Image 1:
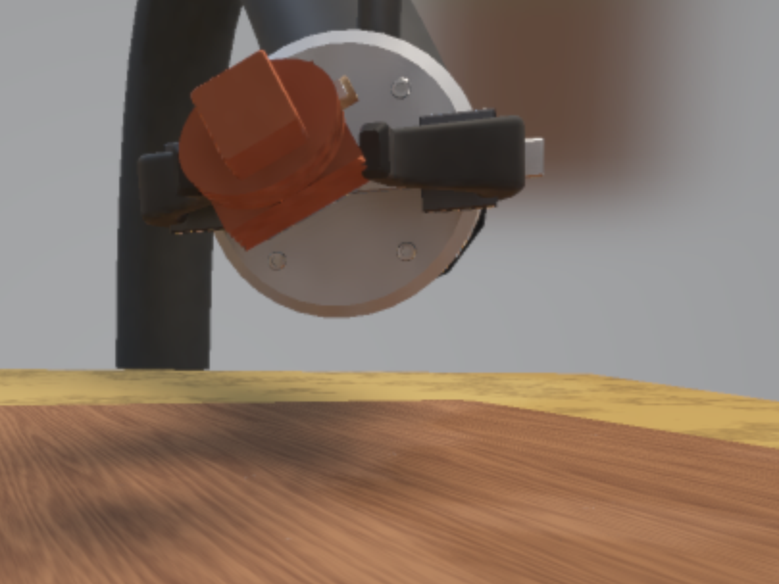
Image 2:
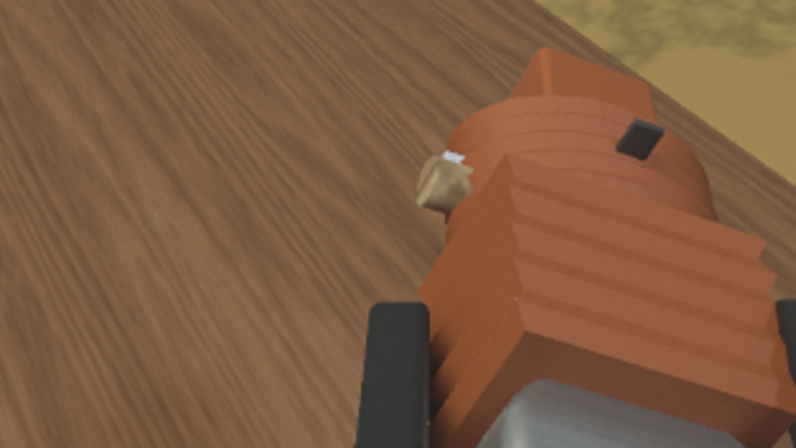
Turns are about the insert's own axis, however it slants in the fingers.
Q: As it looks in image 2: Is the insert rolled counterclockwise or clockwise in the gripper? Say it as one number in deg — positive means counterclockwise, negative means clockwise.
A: -26
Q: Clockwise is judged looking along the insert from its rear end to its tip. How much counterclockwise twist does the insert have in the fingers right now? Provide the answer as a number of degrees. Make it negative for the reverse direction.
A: -26
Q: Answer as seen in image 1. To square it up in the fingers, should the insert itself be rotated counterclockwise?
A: No
